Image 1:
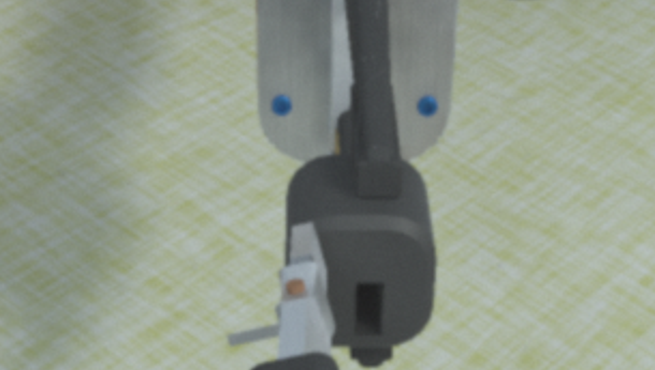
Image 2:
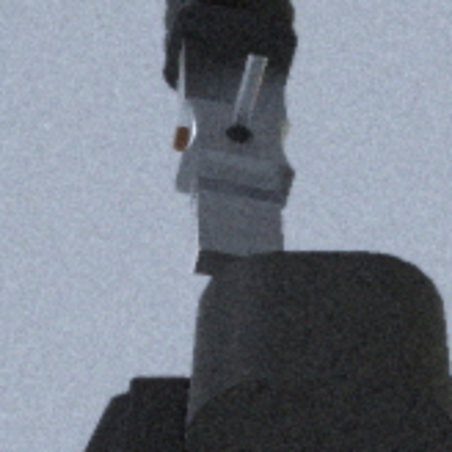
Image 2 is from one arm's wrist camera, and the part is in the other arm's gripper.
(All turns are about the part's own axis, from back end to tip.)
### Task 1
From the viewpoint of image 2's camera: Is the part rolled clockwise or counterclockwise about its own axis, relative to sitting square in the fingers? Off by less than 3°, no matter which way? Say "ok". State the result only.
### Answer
clockwise
